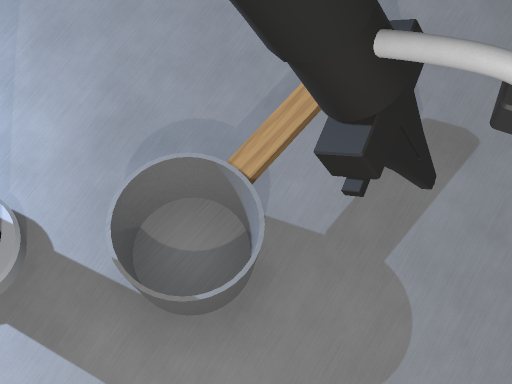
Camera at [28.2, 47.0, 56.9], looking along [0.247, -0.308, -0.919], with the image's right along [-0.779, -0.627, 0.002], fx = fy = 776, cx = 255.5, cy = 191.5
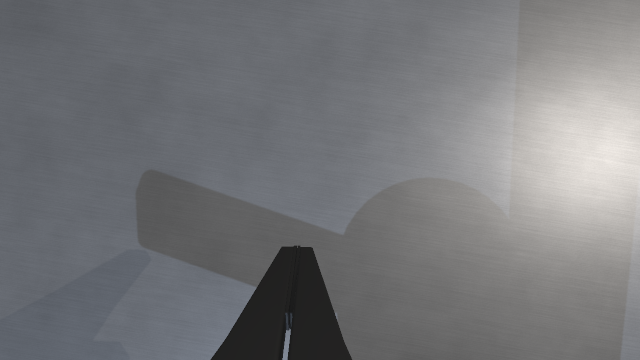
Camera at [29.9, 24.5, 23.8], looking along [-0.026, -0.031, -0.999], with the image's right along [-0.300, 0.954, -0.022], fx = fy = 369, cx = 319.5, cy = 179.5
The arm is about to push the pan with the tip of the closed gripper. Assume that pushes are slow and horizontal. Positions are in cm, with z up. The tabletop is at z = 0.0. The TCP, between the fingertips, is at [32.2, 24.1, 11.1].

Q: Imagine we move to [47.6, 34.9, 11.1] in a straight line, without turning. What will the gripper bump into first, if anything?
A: Nothing
